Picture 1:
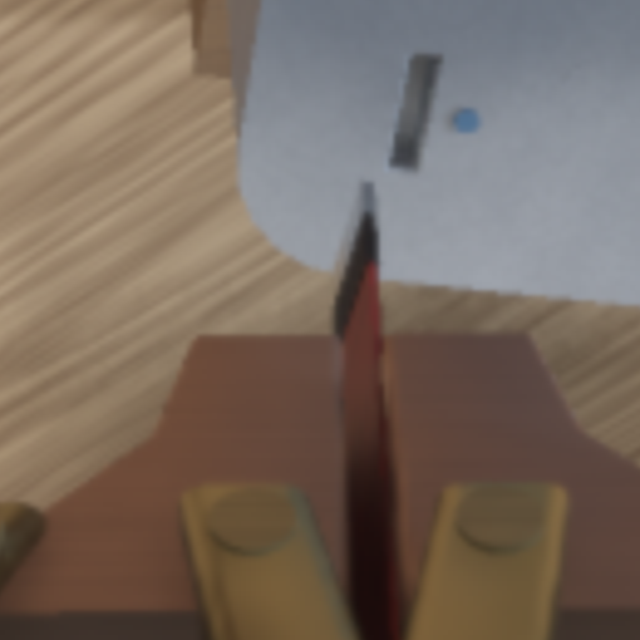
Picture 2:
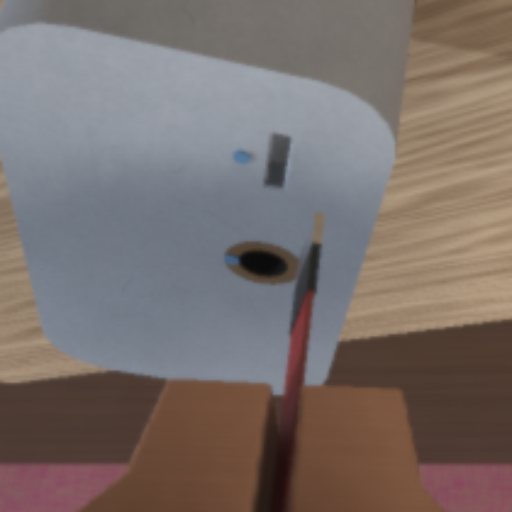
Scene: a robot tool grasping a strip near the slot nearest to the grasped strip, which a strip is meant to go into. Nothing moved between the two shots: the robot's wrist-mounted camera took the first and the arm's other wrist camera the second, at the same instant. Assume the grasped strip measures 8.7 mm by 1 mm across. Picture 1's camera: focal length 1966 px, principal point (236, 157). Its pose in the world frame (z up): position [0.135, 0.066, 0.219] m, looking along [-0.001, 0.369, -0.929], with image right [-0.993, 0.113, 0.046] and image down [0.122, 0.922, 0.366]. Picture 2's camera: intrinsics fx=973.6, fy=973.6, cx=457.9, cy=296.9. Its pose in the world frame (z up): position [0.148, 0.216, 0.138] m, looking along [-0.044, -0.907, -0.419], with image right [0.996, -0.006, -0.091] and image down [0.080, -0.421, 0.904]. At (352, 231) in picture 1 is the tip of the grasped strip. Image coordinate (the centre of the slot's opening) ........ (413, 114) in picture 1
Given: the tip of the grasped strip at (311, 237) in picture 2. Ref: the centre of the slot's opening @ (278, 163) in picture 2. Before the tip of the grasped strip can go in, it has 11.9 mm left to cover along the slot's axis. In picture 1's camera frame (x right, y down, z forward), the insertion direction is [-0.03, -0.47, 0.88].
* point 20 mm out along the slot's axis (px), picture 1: (445, 248)
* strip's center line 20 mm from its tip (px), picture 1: (361, 409)
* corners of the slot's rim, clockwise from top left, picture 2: (272, 134), (291, 138), (283, 189), (265, 186)
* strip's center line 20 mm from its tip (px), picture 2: (291, 401)
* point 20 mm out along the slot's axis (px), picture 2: (247, 311)
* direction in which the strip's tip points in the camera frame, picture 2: [0.01, -0.82, 0.57]
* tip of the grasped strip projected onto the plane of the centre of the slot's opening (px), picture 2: (326, 151)
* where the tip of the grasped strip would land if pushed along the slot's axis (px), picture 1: (339, 152)
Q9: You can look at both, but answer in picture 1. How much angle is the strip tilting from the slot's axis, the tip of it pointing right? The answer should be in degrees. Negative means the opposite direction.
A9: 4
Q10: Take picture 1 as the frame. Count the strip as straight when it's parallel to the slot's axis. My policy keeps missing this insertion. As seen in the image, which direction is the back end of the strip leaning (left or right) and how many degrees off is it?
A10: Left, 4 degrees
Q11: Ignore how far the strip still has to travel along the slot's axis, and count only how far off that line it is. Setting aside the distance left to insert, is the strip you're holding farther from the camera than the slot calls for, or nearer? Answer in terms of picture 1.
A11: Farther
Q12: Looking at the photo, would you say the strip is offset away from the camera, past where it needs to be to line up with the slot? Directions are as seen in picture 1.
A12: Yes
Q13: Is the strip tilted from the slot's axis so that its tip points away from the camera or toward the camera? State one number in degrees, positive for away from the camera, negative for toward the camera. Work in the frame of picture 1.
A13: -3
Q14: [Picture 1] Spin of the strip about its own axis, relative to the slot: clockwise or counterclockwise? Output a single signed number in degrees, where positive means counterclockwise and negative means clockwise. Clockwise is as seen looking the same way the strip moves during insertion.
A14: -5
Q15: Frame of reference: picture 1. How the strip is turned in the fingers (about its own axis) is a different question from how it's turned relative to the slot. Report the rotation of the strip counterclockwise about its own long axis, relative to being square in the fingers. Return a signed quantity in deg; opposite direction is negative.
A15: -15
